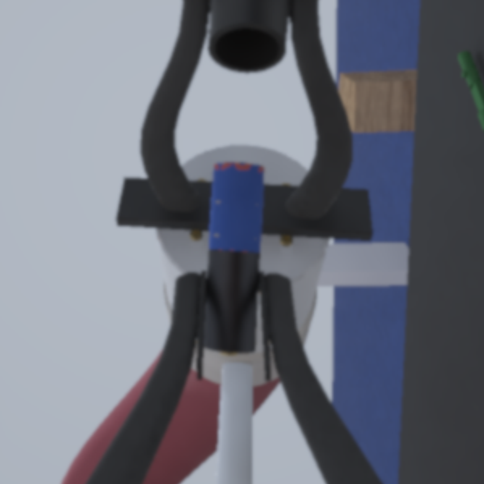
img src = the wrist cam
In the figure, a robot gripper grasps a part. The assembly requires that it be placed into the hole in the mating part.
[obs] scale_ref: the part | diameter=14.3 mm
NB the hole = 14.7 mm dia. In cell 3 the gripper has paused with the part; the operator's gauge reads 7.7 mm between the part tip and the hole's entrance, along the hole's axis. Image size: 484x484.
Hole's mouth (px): (246, 49)
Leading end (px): (238, 165)
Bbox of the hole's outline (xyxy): [214, 27, 279, 69]
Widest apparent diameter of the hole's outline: 65 px
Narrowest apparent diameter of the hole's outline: 41 px
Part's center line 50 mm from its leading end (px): (229, 349)
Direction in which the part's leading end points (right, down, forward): [0.07, -0.99, 0.16]
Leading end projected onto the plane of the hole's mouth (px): (240, 141)
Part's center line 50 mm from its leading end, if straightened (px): (229, 348)
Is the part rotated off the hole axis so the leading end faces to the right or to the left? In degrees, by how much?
0°
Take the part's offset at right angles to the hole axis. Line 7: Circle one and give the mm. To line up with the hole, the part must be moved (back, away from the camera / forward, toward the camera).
Forward, toward the camera, 41.7 mm
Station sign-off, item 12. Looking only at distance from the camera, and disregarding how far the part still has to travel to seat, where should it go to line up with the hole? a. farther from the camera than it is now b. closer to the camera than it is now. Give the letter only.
b
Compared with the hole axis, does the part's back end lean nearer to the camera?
No
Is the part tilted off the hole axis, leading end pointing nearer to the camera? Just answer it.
Yes
